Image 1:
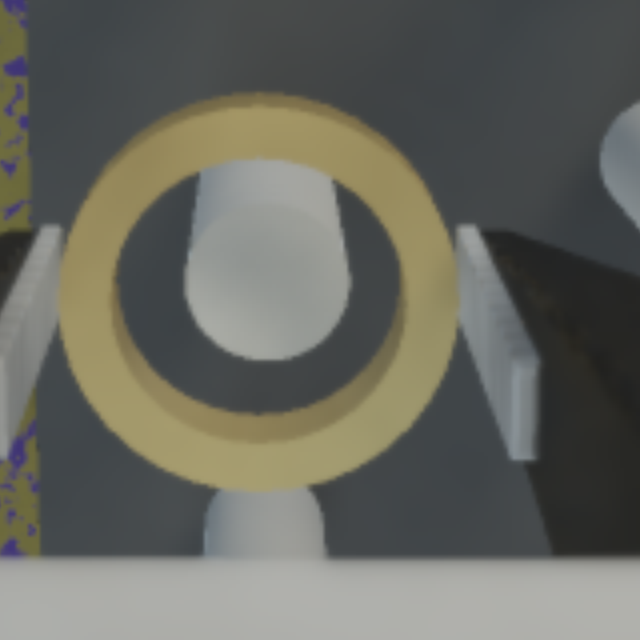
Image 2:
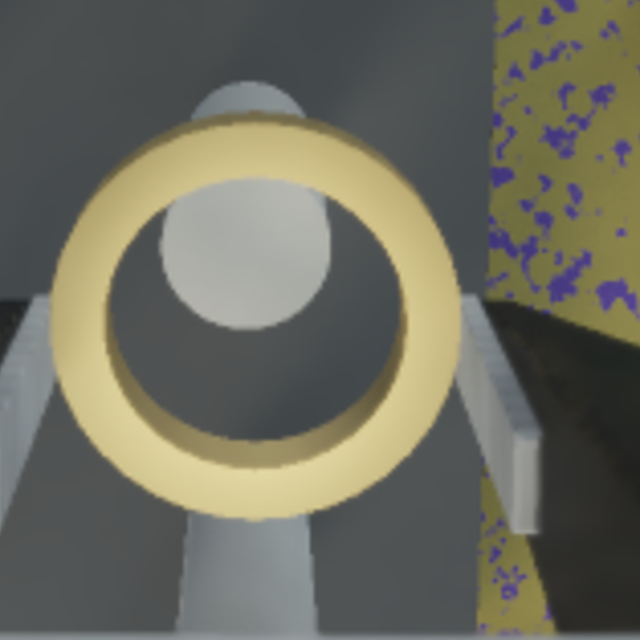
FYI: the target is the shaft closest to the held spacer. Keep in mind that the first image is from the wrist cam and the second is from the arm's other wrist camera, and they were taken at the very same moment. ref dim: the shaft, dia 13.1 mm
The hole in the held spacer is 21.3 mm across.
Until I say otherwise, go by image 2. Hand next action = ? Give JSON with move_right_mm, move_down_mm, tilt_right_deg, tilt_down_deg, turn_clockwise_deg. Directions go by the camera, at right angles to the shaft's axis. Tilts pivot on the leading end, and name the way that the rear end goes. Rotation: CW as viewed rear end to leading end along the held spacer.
{"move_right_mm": -0.7, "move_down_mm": -2.4, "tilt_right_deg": 0, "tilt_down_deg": 0, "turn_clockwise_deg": 0}
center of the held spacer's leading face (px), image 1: (258, 281)
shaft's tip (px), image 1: (267, 282)
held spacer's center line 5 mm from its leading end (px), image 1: (258, 301)
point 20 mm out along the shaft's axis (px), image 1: (268, 369)
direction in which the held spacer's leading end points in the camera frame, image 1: [0.01, -0.19, 0.98]
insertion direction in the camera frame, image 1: [0.01, -0.20, 0.98]
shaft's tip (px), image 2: (246, 247)
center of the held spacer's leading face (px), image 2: (255, 304)
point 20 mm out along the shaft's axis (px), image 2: (244, 318)
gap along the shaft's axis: 8 mm
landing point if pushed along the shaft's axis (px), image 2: (255, 277)
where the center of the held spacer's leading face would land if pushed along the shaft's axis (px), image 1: (258, 252)

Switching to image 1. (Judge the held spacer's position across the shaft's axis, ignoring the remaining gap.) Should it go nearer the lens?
No

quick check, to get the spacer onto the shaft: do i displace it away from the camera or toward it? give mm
away from the camera, 2 mm
